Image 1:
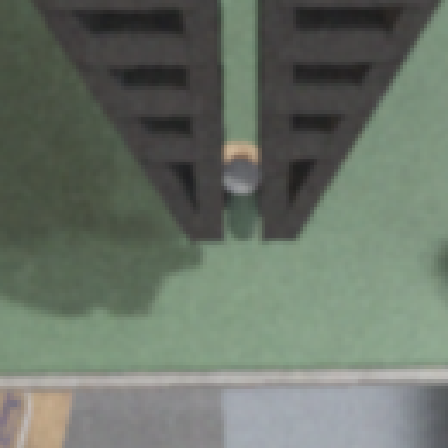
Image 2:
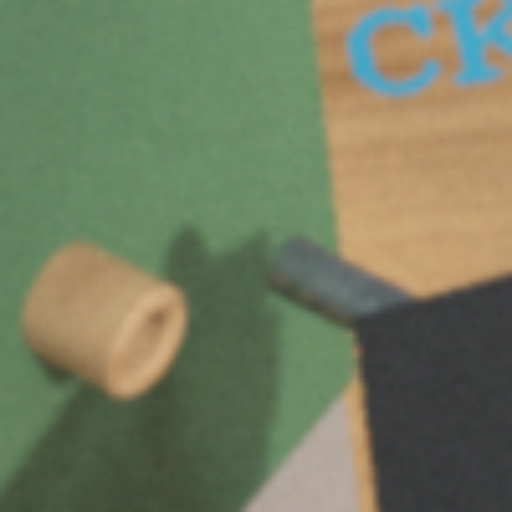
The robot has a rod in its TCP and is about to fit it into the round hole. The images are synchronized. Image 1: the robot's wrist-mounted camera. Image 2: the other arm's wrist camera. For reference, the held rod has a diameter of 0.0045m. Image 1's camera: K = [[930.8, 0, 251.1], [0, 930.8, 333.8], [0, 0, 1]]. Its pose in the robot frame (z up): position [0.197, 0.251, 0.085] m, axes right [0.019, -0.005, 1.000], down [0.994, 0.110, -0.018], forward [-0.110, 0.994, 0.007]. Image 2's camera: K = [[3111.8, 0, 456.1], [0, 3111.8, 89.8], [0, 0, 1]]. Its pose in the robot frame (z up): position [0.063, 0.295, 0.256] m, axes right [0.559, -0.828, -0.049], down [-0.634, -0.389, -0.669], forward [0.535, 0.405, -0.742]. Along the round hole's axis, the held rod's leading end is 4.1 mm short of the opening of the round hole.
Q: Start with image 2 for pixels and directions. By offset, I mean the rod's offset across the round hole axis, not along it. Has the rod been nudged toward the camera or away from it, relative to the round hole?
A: Away from it
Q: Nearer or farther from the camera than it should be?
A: farther
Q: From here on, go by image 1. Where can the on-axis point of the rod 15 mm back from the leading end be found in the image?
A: [242, 202]
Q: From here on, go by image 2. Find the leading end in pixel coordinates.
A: [285, 263]
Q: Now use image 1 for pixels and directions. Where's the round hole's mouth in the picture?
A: [238, 167]
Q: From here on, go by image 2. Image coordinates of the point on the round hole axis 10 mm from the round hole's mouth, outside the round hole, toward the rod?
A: [265, 406]
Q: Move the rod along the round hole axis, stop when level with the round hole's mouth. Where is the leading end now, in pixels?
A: [239, 240]
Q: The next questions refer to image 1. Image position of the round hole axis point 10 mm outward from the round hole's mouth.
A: [237, 147]
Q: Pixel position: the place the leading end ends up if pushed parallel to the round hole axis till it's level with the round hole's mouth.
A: [243, 232]
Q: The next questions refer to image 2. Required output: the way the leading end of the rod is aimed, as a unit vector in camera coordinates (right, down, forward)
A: [-0.83, -0.39, 0.41]
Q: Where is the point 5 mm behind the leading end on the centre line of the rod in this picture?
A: [343, 293]
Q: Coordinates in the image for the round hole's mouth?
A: [150, 344]
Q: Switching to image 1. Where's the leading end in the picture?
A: [242, 227]
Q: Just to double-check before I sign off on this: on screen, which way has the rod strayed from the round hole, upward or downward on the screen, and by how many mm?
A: Downward, 10 mm
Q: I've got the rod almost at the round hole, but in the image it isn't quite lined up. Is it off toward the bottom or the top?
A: bottom
